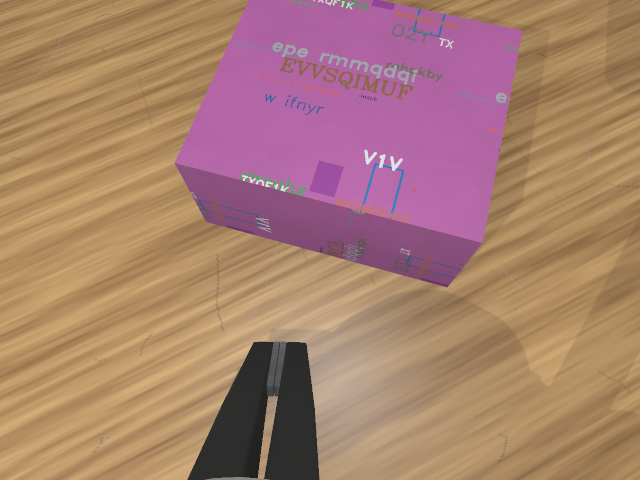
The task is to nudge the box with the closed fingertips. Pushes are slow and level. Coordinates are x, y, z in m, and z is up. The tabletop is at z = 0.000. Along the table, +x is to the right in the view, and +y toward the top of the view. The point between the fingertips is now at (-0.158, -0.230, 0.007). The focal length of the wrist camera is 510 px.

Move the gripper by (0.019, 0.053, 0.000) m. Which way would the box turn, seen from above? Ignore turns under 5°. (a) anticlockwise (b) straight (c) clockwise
b
